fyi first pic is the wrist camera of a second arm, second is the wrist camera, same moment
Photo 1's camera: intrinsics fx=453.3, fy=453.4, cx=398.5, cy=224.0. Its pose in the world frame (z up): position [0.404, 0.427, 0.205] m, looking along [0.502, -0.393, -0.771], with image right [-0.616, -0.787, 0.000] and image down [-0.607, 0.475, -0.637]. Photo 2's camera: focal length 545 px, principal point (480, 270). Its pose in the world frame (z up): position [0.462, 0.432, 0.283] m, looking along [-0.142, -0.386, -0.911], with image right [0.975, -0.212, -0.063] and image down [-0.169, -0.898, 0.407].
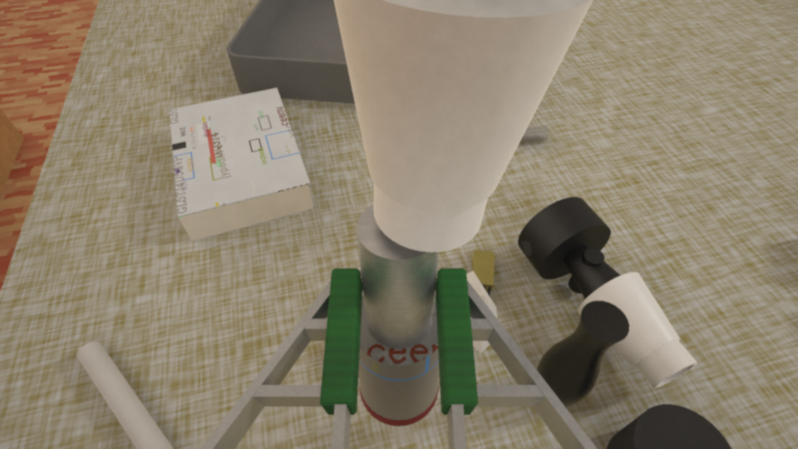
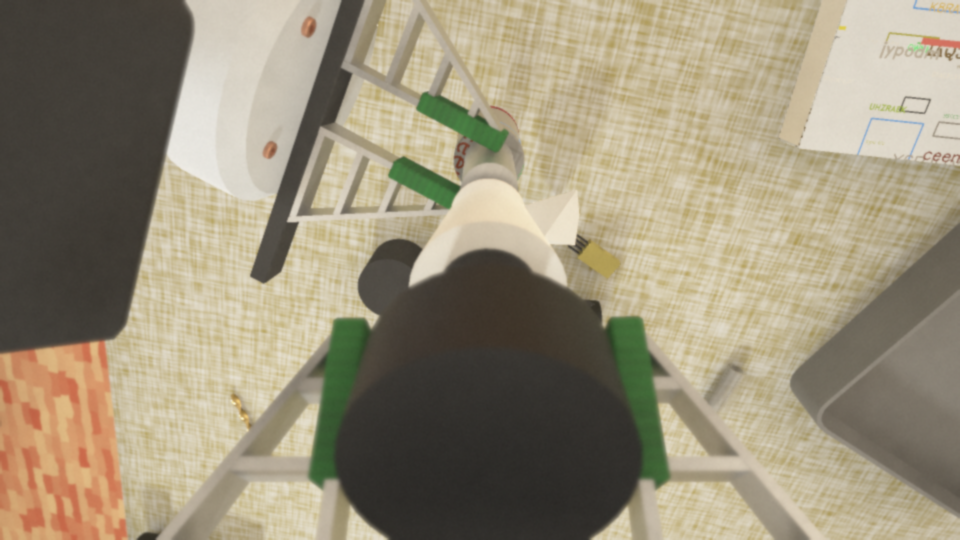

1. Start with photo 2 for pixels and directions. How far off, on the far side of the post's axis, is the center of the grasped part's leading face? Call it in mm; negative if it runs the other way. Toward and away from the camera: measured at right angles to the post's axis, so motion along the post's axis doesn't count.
5.8
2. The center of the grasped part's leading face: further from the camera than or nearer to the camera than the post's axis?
further
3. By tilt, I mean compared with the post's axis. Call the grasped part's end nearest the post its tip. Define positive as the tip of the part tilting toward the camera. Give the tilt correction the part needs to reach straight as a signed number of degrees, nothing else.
-3
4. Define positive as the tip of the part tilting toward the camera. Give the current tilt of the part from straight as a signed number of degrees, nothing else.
3
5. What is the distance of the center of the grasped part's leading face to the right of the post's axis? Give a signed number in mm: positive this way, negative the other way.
-0.5
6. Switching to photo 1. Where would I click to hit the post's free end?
(399, 226)
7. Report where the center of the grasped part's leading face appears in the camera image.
(427, 212)
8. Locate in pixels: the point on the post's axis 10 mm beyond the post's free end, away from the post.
(399, 186)
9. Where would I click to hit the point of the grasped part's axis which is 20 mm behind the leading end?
(440, 120)
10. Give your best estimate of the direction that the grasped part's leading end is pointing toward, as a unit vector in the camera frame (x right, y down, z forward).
[-0.05, 0.70, 0.72]
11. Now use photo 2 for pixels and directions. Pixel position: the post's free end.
(489, 191)
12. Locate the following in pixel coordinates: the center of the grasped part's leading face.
(488, 213)
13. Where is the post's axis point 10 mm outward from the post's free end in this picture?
(489, 203)
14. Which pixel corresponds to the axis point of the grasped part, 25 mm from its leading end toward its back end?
(488, 255)
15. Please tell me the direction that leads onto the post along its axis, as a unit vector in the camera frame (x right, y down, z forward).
[0.01, -0.43, 0.90]
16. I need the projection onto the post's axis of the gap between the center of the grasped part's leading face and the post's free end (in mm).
1.6
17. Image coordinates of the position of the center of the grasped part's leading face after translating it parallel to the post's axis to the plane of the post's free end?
(488, 211)
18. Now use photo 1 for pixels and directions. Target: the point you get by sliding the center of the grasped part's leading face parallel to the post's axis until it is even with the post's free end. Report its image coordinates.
(427, 218)
